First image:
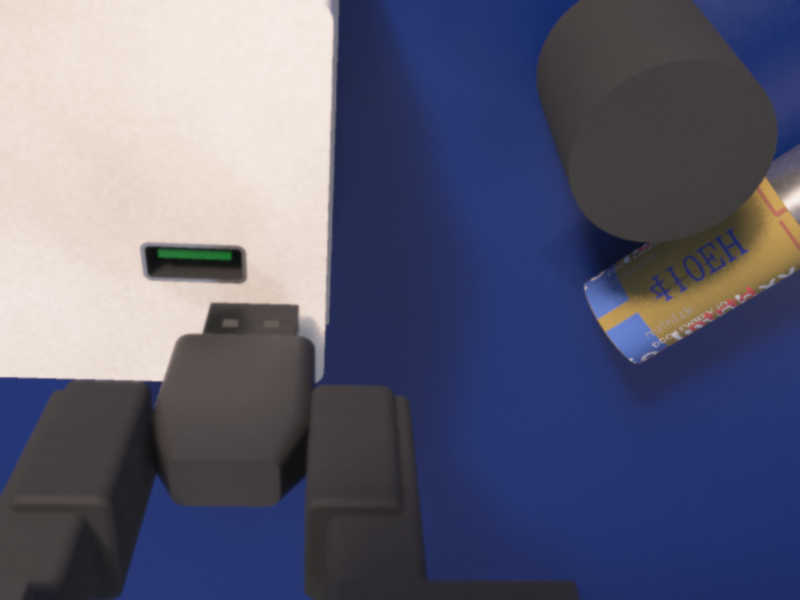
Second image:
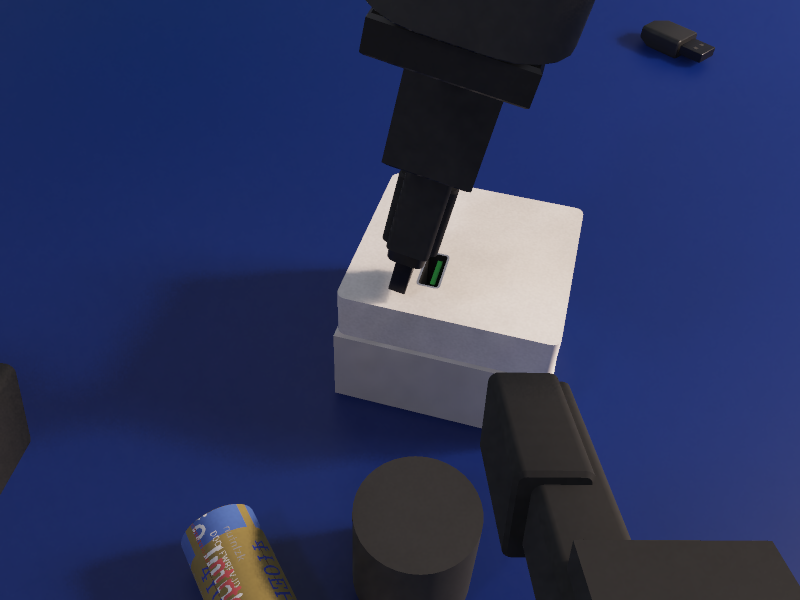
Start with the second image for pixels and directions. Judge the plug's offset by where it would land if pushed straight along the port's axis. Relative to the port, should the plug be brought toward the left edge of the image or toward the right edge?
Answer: It should be brought toward the right edge.

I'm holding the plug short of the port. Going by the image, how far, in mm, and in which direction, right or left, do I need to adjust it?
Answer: 8.2 mm, right

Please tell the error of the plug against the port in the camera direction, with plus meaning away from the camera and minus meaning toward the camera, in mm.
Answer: -6.7 mm

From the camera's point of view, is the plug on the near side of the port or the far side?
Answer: The near side.

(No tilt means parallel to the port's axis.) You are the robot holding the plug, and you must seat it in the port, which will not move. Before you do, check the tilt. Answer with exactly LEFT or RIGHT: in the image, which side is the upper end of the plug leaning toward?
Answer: RIGHT

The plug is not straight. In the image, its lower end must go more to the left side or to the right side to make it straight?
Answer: right

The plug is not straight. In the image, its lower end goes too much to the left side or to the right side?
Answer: left

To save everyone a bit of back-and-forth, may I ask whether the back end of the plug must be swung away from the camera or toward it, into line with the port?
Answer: Away
